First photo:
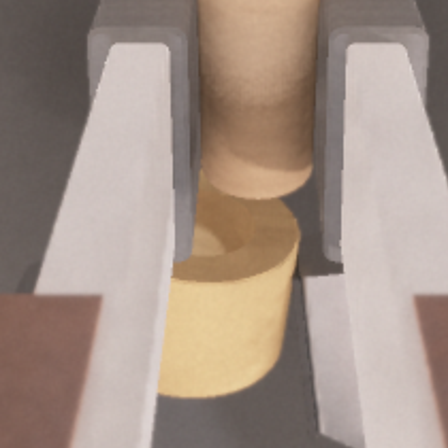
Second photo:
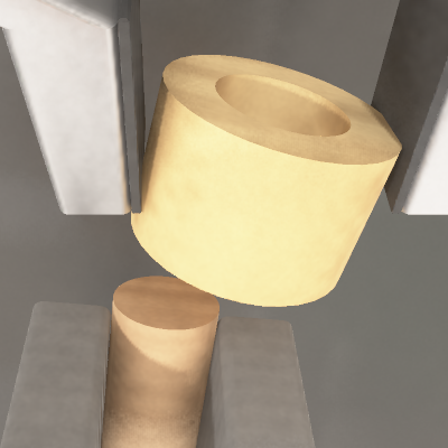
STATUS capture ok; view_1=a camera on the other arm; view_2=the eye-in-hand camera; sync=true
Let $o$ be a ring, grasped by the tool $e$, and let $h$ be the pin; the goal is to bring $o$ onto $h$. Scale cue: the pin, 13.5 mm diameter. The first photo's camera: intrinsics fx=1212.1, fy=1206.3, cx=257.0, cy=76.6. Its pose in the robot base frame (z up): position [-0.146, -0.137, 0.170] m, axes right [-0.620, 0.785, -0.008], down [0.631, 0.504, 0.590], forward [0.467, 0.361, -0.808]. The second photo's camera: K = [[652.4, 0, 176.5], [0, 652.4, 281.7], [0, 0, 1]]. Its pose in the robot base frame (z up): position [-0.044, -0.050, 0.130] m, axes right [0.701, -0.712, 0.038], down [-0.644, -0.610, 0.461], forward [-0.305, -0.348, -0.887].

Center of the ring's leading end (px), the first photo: (197, 221)
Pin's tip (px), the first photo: (256, 162)
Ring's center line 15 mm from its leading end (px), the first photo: (186, 316)
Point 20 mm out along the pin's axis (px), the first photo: (255, 280)
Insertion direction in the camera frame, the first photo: [0.01, -0.81, -0.58]
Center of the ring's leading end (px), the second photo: (236, 238)
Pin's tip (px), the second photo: (166, 301)
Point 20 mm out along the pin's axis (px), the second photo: (186, 146)
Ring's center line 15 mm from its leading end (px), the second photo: (276, 122)
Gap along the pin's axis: 10 mm
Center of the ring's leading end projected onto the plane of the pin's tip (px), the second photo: (224, 306)
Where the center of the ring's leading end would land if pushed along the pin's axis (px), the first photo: (196, 162)

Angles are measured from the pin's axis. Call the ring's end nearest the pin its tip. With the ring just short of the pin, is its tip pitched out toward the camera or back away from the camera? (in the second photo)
Back away from the camera

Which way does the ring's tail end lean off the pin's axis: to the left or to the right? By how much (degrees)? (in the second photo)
Right, 8°

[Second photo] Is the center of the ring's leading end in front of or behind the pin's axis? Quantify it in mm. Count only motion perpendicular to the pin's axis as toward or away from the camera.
Behind, 1 mm

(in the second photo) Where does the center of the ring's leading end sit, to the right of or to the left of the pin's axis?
Right

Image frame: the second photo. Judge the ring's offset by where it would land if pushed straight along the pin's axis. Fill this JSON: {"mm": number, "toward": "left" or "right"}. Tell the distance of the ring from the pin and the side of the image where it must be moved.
{"mm": 7, "toward": "left"}
